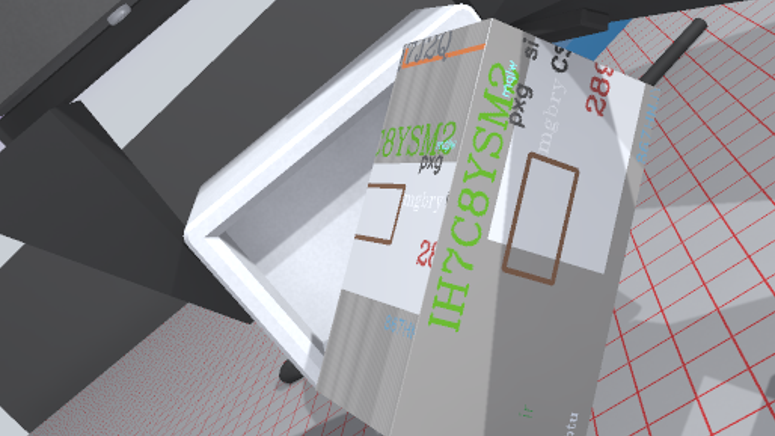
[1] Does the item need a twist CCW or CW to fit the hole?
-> It needs a 33° twist CW.
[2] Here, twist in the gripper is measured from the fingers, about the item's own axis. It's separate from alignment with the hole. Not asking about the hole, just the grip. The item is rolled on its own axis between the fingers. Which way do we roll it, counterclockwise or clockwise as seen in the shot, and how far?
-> Counterclockwise, 9°
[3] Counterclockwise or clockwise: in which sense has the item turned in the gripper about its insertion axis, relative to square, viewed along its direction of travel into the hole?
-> Clockwise
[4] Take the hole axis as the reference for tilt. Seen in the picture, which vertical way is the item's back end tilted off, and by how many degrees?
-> Up, 9°
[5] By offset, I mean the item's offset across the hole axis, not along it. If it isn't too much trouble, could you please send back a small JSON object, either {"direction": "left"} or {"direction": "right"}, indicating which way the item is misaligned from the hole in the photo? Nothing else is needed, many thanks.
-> {"direction": "right"}
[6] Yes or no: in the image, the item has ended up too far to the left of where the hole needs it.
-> No
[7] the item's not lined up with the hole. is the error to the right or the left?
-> to the right
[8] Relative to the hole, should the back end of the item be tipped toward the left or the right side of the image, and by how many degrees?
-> Toward the left side, 18 degrees
